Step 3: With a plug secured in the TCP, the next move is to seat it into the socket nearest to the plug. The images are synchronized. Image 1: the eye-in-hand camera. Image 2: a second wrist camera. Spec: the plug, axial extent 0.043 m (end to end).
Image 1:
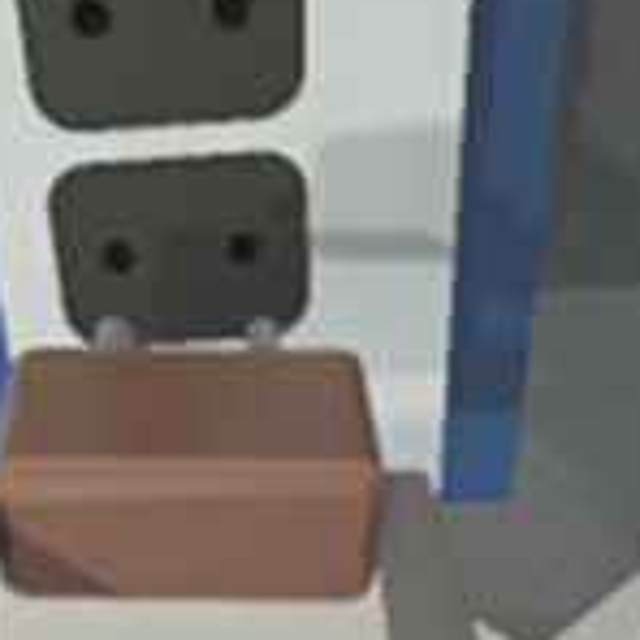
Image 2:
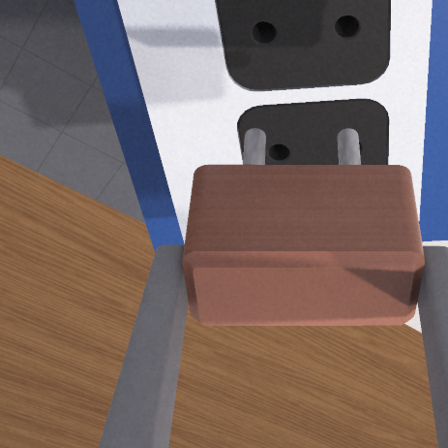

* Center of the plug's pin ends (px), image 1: [188, 331]
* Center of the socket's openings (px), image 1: [181, 254]
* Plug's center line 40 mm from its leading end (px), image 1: [188, 523]
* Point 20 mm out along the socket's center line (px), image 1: [180, 319]
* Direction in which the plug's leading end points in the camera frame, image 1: [0.00, -0.62, 0.78]
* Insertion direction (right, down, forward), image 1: [0.00, -0.62, 0.78]
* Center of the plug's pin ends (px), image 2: [301, 135]
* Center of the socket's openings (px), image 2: [305, 30]
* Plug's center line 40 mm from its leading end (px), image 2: [303, 282]
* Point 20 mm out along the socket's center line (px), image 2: [306, 81]
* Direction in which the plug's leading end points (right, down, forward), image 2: [-0.01, -0.75, 0.66]
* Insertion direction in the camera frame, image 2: [-0.01, -0.75, 0.66]
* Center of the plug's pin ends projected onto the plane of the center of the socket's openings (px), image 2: [300, 49]
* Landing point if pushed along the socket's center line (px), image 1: [189, 224]
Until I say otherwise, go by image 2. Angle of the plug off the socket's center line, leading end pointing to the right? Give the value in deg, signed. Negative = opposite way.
0
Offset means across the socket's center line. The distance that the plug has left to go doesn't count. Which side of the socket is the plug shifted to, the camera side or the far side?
The far side, 4.8 mm.
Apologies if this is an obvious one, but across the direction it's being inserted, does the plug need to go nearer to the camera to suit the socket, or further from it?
nearer
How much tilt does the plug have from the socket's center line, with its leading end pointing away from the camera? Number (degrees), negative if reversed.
0
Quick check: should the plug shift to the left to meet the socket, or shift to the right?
It should shift to the right.
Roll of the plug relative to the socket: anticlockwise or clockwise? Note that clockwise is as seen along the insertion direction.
Clockwise
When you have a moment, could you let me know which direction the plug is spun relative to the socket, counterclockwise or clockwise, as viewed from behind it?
Clockwise
